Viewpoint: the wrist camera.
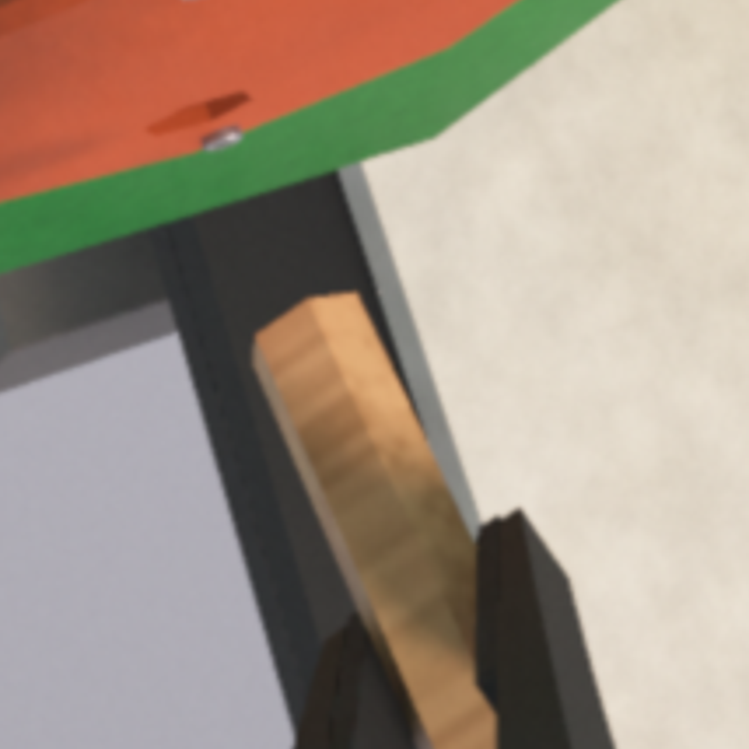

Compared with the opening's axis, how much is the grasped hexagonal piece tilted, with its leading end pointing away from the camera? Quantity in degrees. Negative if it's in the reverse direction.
18
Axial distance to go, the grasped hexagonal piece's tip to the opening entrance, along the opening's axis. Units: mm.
22.5 mm
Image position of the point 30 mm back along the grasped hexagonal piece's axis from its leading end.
[450, 651]
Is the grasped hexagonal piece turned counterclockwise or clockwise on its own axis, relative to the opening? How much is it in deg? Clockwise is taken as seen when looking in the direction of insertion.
Clockwise, 19°
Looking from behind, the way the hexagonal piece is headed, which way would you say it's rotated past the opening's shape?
Clockwise.
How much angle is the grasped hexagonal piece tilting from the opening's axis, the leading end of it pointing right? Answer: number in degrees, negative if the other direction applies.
-6
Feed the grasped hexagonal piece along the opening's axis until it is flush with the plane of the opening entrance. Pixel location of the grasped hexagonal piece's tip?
[231, 93]
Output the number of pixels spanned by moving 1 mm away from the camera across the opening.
1.9
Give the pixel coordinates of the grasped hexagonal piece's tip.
[304, 328]
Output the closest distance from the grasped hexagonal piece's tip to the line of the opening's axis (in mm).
5.7 mm
